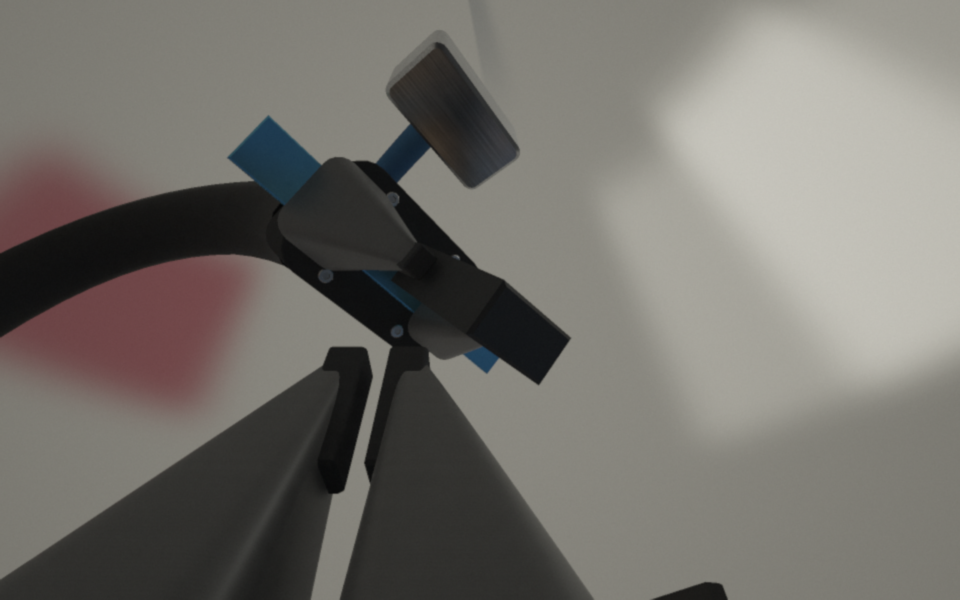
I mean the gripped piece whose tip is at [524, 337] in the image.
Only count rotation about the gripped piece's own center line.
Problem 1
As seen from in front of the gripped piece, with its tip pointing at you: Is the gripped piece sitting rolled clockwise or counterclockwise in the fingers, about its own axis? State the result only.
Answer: Counterclockwise

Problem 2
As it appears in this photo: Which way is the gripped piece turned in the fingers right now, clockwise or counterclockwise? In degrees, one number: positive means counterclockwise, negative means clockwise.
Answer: 5

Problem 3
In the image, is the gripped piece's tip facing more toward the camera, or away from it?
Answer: Toward
